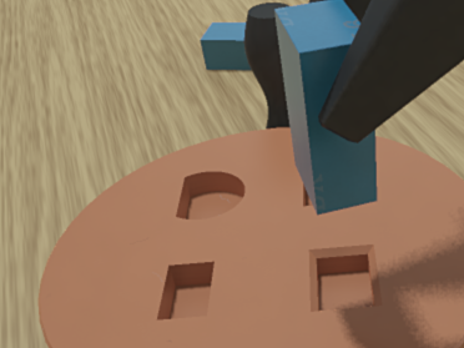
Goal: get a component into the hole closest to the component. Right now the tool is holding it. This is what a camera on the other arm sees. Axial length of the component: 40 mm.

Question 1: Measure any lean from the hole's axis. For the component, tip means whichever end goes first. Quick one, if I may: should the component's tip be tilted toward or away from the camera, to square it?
Toward
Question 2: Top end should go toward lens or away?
away
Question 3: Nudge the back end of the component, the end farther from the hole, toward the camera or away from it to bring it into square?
Away from it
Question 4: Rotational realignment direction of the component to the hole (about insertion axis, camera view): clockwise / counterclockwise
clockwise
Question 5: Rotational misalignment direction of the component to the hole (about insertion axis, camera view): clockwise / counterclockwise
counterclockwise
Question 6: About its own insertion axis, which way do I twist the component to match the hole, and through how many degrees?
Clockwise, through 14 degrees.
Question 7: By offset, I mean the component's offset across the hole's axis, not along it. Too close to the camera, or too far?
Too close.
